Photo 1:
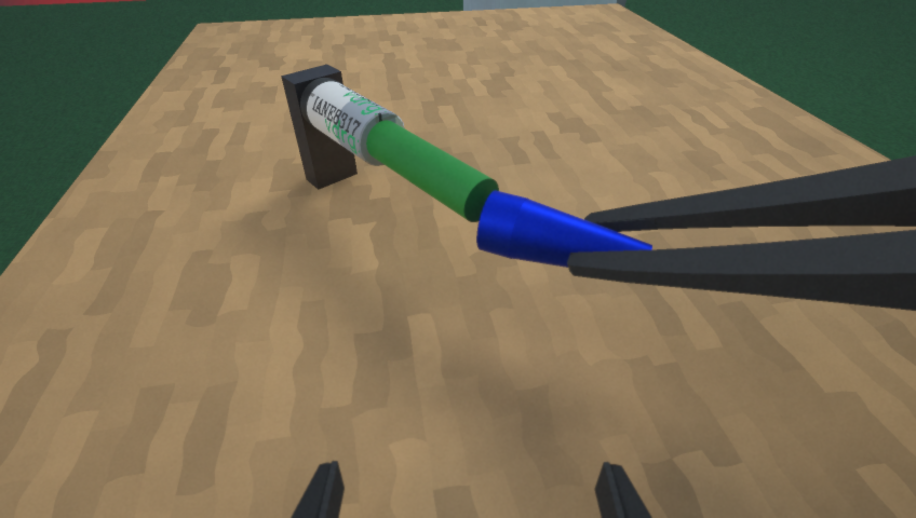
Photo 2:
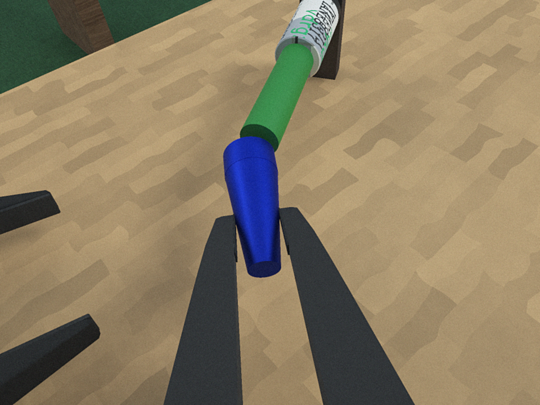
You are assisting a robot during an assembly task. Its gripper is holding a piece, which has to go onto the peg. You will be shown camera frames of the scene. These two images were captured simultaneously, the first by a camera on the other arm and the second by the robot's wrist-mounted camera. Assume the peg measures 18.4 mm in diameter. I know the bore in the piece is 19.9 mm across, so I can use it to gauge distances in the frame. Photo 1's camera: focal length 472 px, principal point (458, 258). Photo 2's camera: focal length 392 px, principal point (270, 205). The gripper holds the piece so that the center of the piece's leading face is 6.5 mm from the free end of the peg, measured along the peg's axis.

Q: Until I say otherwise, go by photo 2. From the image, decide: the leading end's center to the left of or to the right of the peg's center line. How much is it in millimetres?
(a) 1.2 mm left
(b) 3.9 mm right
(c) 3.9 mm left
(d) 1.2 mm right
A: a
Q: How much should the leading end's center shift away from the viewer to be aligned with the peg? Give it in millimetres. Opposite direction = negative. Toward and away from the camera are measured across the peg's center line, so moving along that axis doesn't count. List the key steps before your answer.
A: Photo 2: leading end at (248, 155), peg at (259, 140)
Photo 1: leading end at (487, 220), peg at (481, 200)
Let g be the gap along the axis, d the offset away from photo 2's camera, and s the offset to the right in photo 2
s ≈ -1.2 mm
In photo 2 it looks 8.1 mm out along the axis: 0.73 g + 0.68 d = 8.1
In photo 1 it looks 5.0 mm across the axis (down is positive): 0.93 d - 0.36 s = 5.0
Solving: g = 6.5 mm, d = 4.9 mm
So: -4.9
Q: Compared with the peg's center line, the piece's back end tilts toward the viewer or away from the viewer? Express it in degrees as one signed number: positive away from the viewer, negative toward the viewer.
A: -10
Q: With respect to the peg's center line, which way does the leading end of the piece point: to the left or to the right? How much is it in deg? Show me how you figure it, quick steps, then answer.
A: Leading end at (248, 155)
50 mm back along its center line: (261, 250)
If it were straight, that would be at (204, 247)
The difference has a component of 52.3 px to the right
At about 2.68 px/mm, that's 52.3 / 2.68 = 19.5 mm
Its back end leans asin(19.5 / 50) = 23° that way, so its leading end points to the left
So: Left, 23°
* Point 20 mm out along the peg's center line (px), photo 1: (520, 224)
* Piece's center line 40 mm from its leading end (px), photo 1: (594, 248)
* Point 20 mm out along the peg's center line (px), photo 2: (243, 172)
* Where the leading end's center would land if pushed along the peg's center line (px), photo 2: (253, 145)
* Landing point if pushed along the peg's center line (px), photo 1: (475, 212)
